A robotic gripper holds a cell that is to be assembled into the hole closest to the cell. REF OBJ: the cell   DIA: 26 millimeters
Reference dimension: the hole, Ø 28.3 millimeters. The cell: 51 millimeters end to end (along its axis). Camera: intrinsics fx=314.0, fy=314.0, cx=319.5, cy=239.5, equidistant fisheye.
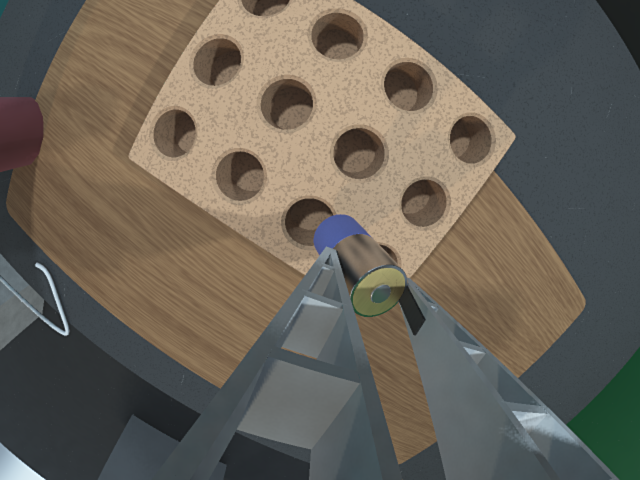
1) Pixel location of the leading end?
(337, 236)

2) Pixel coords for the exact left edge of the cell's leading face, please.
(313, 240)

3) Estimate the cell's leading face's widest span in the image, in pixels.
49 px

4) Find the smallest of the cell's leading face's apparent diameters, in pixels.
40 px

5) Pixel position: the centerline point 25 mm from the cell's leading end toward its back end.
(355, 261)

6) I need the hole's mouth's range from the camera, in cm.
17.6 cm

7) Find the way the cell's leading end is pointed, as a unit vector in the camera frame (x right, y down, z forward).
[-0.30, -0.46, 0.84]

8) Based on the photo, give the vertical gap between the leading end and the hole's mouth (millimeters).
13 mm

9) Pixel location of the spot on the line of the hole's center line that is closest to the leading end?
(308, 230)

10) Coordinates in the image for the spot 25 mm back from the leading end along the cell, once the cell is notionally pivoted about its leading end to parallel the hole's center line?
(339, 254)

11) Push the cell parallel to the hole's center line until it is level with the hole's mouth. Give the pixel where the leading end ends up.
(335, 229)

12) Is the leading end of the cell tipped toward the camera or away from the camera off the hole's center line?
toward

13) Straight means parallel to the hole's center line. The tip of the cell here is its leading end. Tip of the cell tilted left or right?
Left

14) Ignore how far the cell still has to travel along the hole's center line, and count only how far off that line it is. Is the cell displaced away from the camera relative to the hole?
Yes

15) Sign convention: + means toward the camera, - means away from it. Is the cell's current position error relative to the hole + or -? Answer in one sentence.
The error is -.
